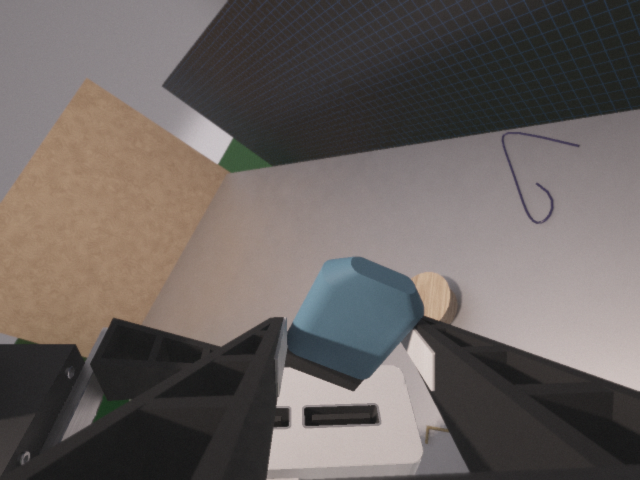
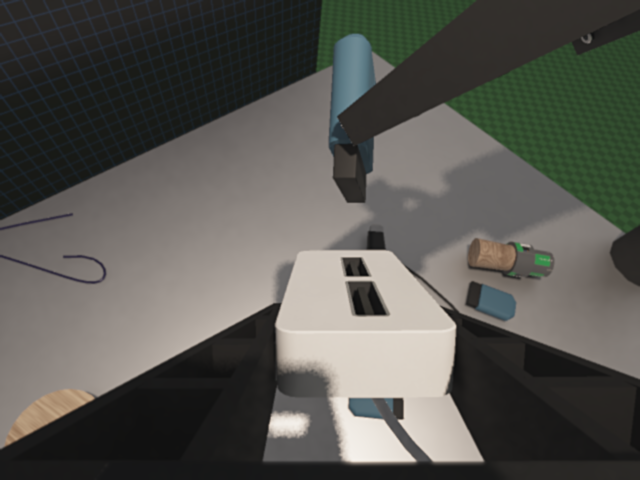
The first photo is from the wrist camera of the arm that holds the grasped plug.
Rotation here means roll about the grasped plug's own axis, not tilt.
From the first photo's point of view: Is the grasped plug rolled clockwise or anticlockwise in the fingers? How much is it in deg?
Clockwise, 12°
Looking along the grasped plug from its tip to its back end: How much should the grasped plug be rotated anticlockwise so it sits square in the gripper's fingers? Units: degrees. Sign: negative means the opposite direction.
-12
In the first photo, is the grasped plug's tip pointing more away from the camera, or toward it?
Away
